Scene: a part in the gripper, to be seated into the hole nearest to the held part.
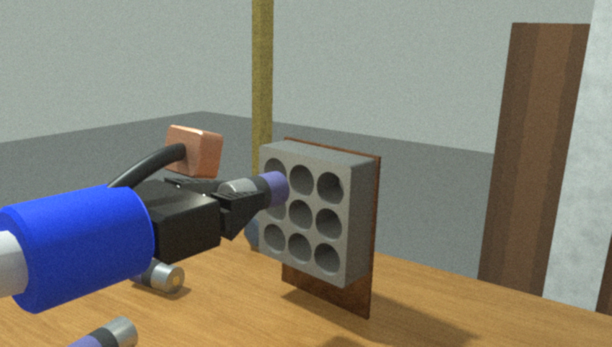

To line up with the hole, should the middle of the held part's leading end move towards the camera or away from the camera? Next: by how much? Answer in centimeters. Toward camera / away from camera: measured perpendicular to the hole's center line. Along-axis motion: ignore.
0.00 cm
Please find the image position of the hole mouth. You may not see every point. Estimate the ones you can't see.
(301, 180)
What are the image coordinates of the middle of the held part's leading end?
(278, 187)
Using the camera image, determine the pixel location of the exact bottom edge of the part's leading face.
(282, 204)
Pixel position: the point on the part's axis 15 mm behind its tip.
(266, 190)
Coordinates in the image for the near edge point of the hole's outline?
(313, 177)
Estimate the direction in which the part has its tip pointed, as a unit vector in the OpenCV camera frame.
[0.70, -0.18, 0.69]
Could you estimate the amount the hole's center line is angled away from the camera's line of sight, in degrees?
44°
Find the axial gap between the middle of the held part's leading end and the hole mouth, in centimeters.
3.38 cm
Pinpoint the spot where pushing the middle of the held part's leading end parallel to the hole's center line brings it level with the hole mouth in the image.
(301, 180)
